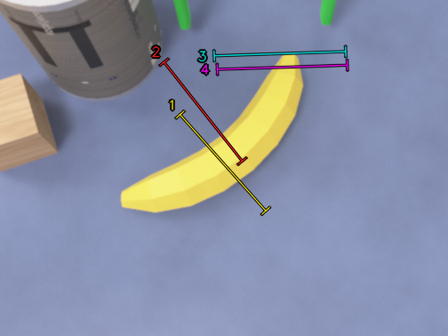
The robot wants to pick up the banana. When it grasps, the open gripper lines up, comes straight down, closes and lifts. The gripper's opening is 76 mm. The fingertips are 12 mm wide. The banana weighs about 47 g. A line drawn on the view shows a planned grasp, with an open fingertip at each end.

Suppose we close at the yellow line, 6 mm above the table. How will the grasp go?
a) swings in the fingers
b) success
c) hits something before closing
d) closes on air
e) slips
b
